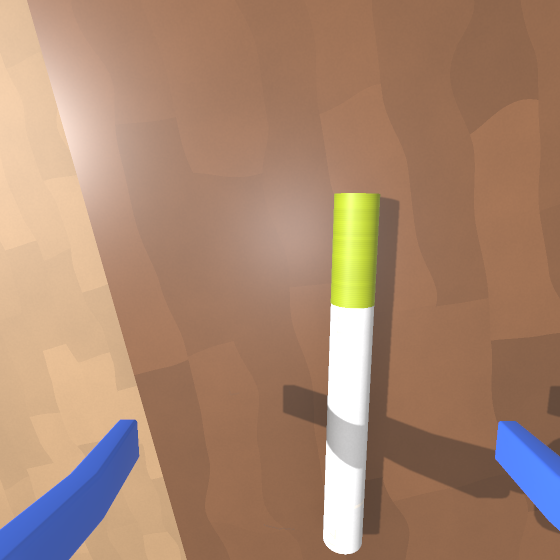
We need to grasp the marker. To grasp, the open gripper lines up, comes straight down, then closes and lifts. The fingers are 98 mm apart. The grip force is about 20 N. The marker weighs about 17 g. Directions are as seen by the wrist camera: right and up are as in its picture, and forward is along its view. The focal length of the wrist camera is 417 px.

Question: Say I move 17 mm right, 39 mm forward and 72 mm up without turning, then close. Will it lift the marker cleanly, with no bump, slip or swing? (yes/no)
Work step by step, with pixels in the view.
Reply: Open fingertips: [219, 203] and [486, 204]
Their height above the table: 4 mm
Way in: clear.
The fingers overlap it by 12 mm from their tips.
Width at the pads: 15 mm
Once gripped, the pads press on it head-on.
Weight: about 17 g
Center of mass: [349, 378], 66 mm horizontally from the middle of where it's gripped
The pads can hold that.
Answer: yes

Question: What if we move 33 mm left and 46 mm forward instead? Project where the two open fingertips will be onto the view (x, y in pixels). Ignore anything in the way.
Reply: [94, 393] and [349, 394]

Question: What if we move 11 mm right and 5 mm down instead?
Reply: [177, 455] and [535, 457]

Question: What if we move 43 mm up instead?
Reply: [138, 281] and [496, 282]

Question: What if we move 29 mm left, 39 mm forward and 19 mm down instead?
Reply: [95, 451] and [362, 452]

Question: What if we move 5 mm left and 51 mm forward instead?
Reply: [169, 389] and [416, 390]

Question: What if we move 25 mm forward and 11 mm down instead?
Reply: [163, 444] and [458, 445]
